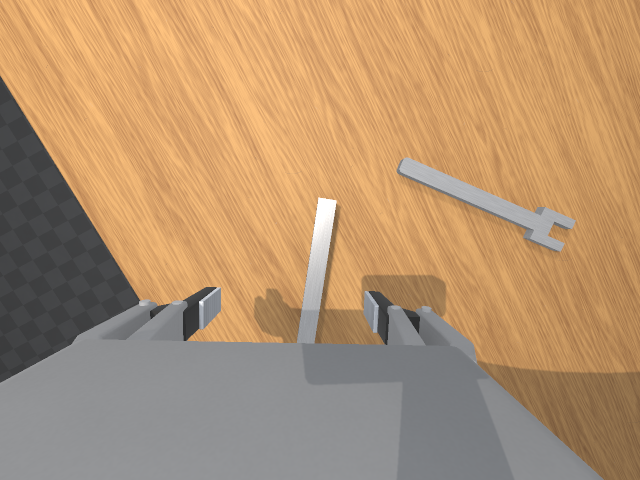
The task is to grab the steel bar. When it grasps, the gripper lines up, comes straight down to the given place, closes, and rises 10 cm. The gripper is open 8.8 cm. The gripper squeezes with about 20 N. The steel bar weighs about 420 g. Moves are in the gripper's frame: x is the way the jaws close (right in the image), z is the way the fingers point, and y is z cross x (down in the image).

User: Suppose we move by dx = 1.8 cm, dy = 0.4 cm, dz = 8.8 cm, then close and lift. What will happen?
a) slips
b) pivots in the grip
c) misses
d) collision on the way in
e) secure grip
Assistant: e
